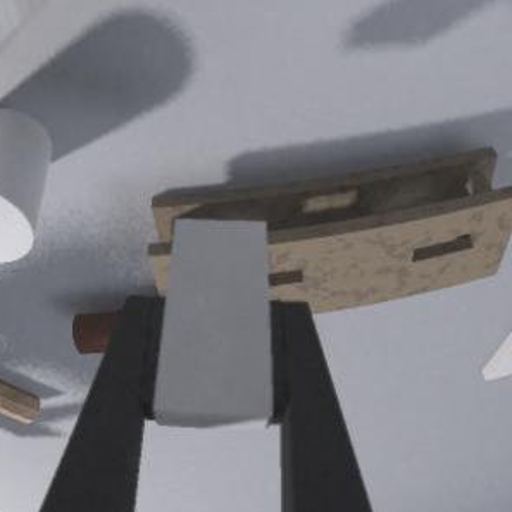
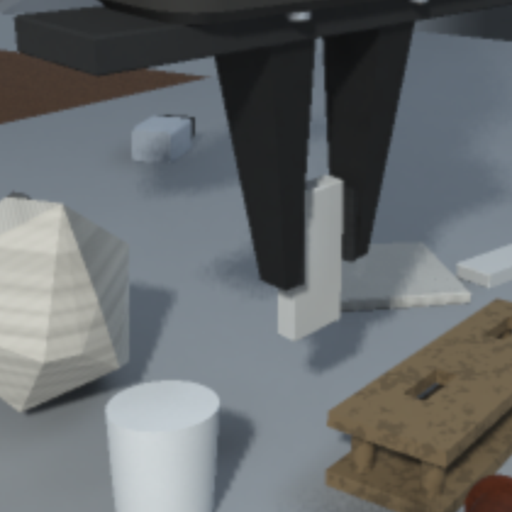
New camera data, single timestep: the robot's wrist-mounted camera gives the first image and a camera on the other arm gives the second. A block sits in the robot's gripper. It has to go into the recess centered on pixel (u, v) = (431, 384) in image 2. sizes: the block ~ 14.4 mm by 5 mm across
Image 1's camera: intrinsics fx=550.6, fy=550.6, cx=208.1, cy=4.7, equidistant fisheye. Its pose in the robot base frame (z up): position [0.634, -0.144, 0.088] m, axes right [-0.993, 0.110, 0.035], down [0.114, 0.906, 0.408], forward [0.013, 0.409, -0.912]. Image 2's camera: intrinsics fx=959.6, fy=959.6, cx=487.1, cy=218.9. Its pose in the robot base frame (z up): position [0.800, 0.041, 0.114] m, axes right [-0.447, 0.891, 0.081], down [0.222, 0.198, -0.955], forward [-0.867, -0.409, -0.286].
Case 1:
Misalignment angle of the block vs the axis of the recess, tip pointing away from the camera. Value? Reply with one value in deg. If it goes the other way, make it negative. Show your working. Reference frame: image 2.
Tip at [309, 327]
30 mm back along its center line: [310, 202]
If it were straight, that would be at [313, 198]
The difference has a component of 3.6 px toward the camera
At about 1.34 px/mm, that's 3.6 / 1.34 = 2.7 mm
Its rear end leans asin(2.7 / 30) = 5° that way, so its tip points away from the camera
Answer: +5
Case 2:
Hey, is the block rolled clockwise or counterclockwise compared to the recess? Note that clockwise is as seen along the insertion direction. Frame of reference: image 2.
Clockwise
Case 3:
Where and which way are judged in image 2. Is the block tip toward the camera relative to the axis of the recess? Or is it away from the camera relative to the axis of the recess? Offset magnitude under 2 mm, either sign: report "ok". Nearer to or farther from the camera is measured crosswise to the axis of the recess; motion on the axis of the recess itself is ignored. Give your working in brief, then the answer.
Image 2: tip at [309, 327], recess at [431, 384]
Image 1: tip at [220, 228], recess at [268, 278]
Let g be the gap along the axis, d the offset away from image 2's camera, and s the offset to the right in image 2
s ≈ -27.3 mm
In image 2 it looks 10.7 mm out along the axis: 0.89 g + 0.45 d + 0.03 s = 10.7
In image 1 it looks -6.5 mm across the axis (right is positive): 0.87 d + 0.49 s = -6.5
Solving: g = 8.9 mm, d = 7.9 mm
Answer: Away
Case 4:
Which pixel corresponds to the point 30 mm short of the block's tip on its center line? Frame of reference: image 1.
[213, 396]
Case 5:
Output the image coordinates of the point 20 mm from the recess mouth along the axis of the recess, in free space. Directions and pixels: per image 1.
[279, 360]
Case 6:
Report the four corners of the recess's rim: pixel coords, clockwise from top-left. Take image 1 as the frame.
[230, 275], [304, 265], [304, 281], [233, 290]
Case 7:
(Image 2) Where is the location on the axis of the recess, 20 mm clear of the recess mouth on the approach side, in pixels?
[437, 299]
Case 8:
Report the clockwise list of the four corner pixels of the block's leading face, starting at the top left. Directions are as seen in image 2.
[281, 335], [323, 314], [336, 320], [294, 341]
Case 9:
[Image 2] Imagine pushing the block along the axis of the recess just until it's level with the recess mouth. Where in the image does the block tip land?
[308, 364]
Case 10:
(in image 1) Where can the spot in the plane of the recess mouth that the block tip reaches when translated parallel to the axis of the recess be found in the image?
[217, 191]
